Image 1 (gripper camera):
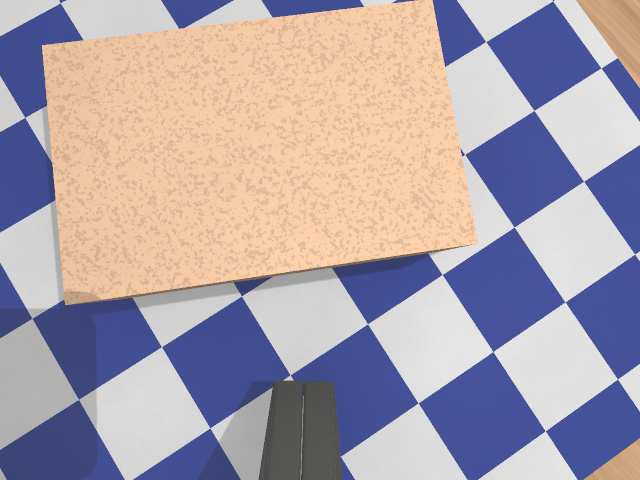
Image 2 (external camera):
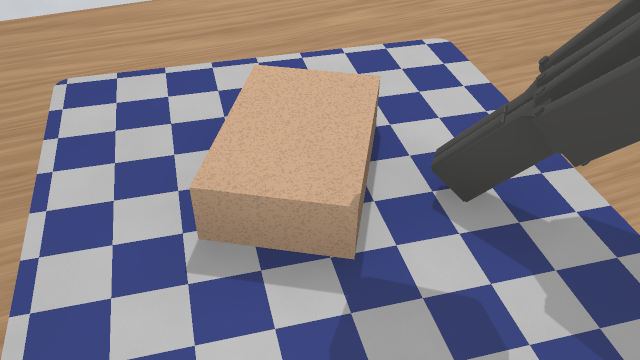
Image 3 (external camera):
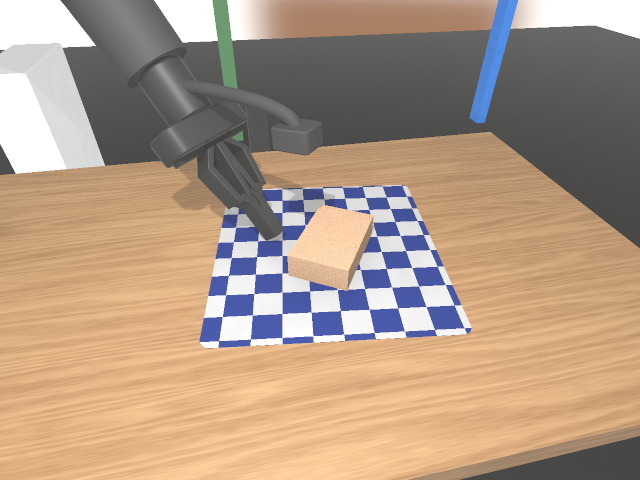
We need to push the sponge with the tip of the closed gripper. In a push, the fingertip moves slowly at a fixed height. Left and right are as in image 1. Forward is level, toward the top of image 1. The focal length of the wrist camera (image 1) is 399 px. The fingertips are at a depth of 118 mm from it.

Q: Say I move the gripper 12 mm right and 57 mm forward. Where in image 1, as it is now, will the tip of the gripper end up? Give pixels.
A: (343, 216)

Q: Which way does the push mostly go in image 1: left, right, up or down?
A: up

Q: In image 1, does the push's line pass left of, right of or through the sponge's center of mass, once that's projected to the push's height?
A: Right of it

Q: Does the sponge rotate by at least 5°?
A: Yes.
